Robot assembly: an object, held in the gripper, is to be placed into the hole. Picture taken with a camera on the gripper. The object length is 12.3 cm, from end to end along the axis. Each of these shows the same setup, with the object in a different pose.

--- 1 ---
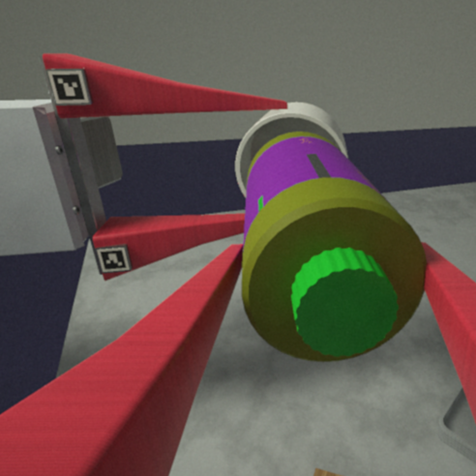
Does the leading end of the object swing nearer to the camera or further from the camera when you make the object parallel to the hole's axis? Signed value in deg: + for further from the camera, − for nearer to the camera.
-3
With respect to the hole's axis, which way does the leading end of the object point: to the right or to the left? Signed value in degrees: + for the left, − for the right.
+9
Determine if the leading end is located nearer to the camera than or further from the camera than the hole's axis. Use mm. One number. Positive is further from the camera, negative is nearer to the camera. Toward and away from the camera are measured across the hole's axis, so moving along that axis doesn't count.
+0.4
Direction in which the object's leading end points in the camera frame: [-0.18, -0.39, 0.90]

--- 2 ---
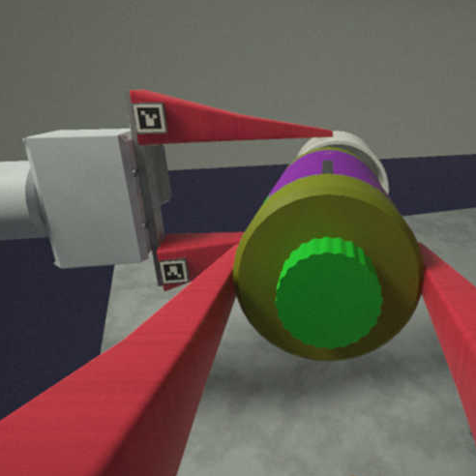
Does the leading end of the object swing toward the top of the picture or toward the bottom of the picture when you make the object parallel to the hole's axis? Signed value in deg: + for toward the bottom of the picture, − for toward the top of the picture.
-2
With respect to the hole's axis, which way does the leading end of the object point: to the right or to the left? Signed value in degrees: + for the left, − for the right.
0
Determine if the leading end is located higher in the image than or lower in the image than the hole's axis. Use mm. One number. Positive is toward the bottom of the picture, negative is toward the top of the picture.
-6.1
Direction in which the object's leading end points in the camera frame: [-0.01, -0.30, 0.95]

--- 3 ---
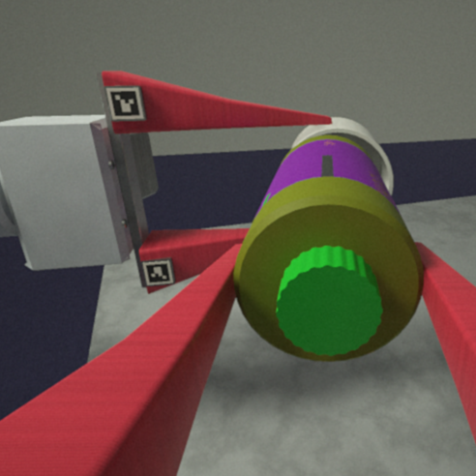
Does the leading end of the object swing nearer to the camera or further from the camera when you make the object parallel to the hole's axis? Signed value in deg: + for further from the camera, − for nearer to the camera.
0
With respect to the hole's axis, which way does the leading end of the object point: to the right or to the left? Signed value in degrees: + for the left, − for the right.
0
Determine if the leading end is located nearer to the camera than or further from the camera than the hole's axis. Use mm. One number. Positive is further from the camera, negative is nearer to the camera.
-4.2
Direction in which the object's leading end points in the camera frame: [-0.01, -0.38, 0.93]

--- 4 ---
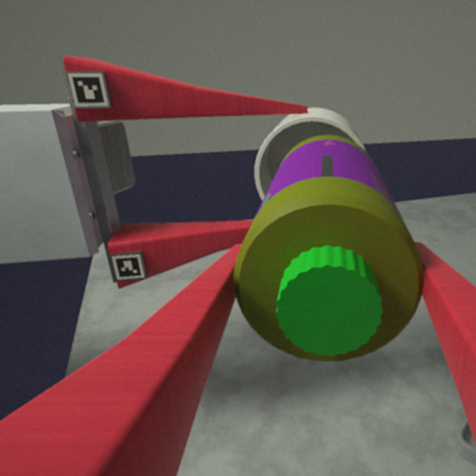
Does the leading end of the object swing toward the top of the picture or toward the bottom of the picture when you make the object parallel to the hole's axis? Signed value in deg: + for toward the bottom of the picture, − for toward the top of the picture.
0
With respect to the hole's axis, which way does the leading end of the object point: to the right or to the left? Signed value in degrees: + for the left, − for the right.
0
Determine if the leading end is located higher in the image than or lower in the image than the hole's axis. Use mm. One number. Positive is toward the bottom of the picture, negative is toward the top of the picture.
+2.8
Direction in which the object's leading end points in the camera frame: [-0.01, -0.38, 0.93]

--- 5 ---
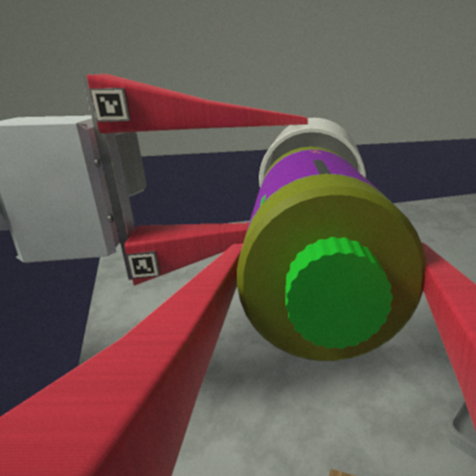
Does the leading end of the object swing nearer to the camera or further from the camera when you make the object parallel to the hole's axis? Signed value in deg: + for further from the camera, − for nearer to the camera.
-5
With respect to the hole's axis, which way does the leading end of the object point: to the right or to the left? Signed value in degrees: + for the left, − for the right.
+5
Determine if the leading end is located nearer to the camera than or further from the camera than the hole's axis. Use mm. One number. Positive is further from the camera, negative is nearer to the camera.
+0.8
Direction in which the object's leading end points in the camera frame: [-0.11, -0.30, 0.95]

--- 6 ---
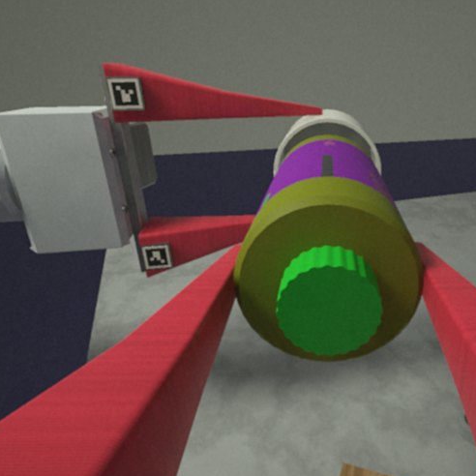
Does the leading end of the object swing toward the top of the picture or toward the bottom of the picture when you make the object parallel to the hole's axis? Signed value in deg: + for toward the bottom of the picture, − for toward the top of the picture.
0
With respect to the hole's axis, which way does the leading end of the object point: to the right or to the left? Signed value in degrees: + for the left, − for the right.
0
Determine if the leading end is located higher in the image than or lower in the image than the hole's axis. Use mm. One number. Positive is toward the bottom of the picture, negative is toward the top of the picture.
0.0
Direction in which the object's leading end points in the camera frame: [-0.01, -0.38, 0.93]

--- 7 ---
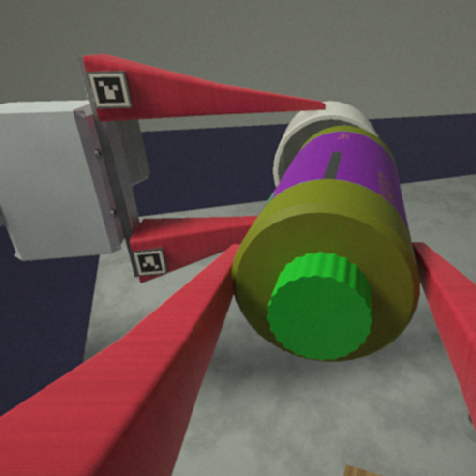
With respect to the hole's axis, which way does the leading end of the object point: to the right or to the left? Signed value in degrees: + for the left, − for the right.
-6
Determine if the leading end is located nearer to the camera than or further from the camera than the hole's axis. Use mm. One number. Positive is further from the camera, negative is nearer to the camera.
-1.6
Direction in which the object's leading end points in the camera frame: [0.09, -0.43, 0.90]

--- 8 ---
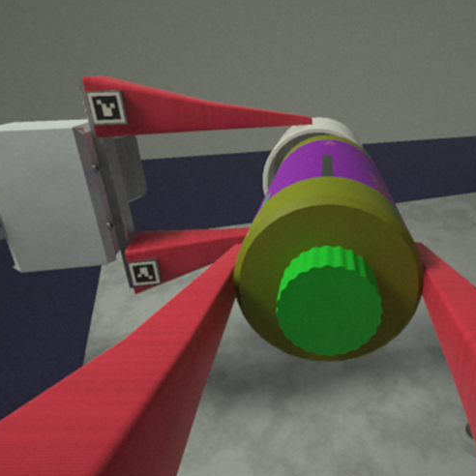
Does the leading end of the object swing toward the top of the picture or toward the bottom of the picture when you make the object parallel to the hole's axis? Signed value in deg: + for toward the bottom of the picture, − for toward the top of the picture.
0
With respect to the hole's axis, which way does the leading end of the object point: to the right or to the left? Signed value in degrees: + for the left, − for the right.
0
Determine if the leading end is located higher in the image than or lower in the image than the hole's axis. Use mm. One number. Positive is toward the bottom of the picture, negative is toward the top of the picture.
-4.5
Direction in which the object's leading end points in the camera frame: [-0.01, -0.38, 0.93]
